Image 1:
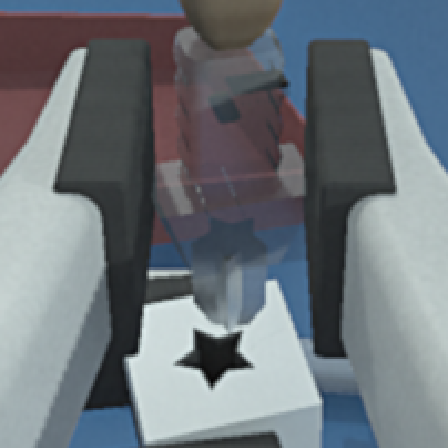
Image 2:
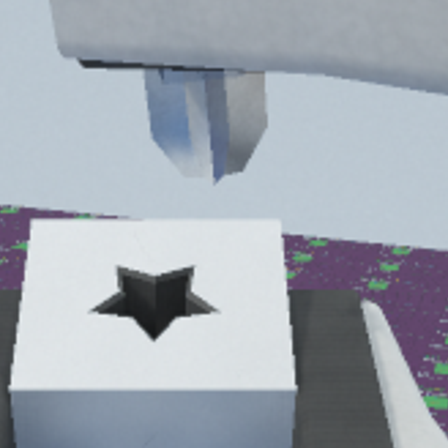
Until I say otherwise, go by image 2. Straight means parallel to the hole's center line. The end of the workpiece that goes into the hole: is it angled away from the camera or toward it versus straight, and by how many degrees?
Toward the camera, 3°

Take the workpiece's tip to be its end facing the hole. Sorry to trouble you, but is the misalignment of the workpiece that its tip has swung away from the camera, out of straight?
No

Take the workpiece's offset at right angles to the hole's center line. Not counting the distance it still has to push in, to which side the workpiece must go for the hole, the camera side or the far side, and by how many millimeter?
To the camera side, 1.4 mm.

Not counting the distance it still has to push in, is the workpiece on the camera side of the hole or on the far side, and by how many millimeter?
On the far side, 1.4 mm.

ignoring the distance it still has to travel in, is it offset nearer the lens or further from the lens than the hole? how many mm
further from the lens, 1.4 mm

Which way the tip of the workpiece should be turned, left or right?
It should be turned to the left.

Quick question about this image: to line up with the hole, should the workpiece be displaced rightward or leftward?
It should be displaced leftward.

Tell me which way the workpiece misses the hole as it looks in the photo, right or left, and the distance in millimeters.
Right, 4.8 millimeters
